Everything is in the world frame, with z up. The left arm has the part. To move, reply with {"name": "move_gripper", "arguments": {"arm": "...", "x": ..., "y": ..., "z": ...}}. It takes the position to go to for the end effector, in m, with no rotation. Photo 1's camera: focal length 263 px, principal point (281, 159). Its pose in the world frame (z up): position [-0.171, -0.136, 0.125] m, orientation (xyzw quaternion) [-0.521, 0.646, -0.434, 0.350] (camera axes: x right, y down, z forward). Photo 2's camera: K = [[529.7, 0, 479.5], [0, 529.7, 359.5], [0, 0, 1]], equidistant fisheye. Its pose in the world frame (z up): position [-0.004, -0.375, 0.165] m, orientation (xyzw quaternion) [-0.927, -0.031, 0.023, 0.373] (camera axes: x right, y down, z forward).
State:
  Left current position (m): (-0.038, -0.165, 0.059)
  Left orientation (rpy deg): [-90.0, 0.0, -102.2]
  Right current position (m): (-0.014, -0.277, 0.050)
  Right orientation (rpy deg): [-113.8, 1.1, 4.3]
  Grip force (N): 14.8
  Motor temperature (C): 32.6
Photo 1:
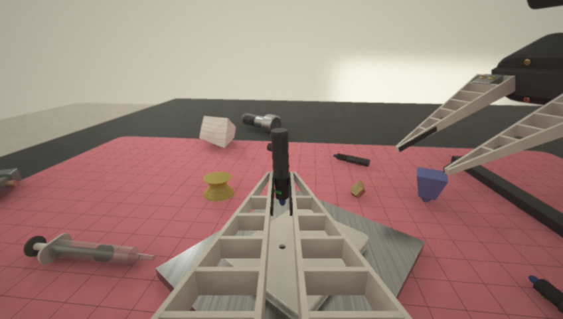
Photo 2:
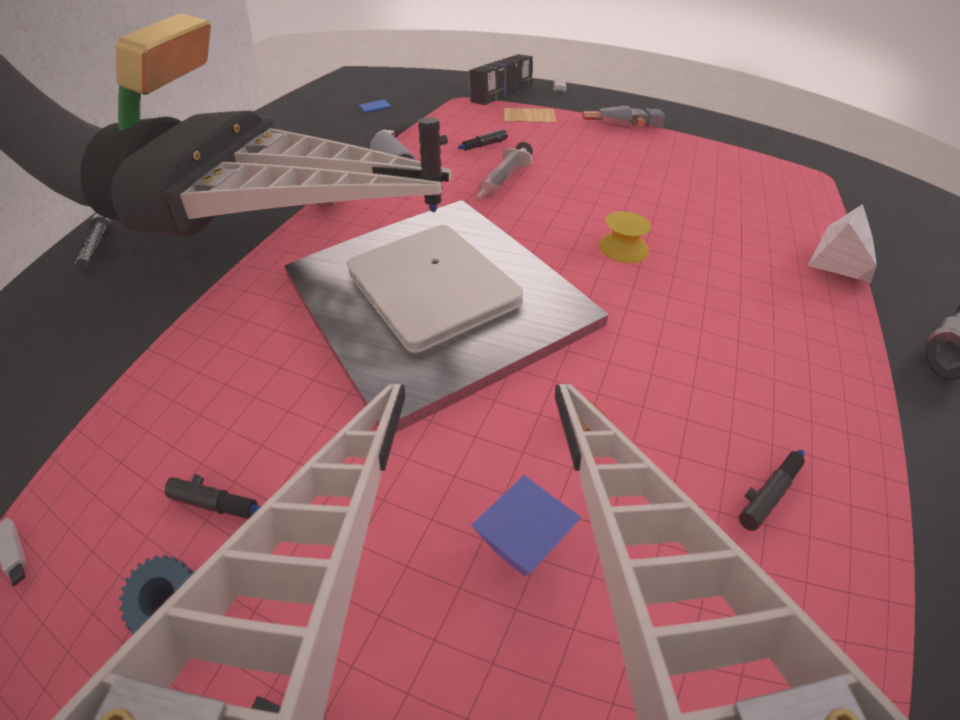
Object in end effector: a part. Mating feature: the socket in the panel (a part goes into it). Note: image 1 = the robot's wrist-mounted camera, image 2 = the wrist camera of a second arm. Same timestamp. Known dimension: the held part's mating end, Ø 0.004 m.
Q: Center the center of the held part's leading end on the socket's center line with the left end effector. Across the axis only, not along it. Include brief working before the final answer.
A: Now at (-0.038, -0.165, 0.059)
Move by (-0.001, 0.000, 0.000)
x: -0.038 - 0.001 = -0.039
y: -0.165 + 0.000 = -0.165
z: 0.059 + 0.000 = 0.059
Answer: {"name": "move_gripper", "arguments": {"arm": "left", "x": -0.039, "y": -0.165, "z": 0.059}}
